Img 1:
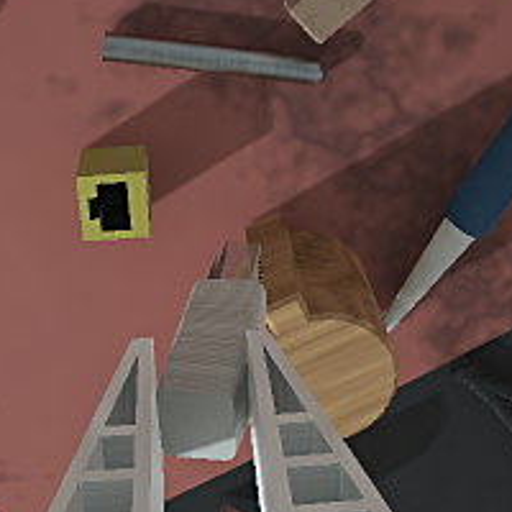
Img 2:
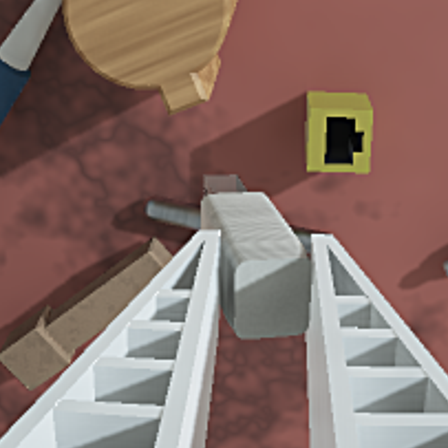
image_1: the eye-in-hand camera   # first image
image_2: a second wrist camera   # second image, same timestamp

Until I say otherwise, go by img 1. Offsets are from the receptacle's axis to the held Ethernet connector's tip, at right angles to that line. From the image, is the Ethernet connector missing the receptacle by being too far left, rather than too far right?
No
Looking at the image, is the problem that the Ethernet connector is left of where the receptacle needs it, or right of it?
It's right of it.
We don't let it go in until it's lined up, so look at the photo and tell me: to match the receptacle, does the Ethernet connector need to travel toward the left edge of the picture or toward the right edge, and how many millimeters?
Toward the left edge, 26.7 mm
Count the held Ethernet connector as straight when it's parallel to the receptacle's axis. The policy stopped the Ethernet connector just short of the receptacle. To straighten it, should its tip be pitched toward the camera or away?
Its tip should be pitched away from the camera.
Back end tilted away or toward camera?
away
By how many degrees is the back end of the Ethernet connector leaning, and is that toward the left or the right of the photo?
13°, toward the left.
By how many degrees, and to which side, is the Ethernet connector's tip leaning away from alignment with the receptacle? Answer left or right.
13 degrees, right
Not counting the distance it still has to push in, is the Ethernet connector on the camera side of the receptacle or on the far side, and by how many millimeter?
On the camera side, 3.5 mm.
